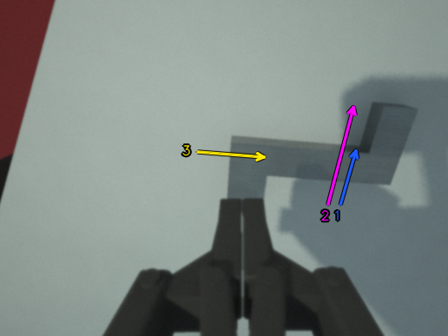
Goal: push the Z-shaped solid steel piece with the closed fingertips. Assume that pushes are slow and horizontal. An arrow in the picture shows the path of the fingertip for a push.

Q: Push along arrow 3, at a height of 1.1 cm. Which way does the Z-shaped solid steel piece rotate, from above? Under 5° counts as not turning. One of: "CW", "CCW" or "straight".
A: straight
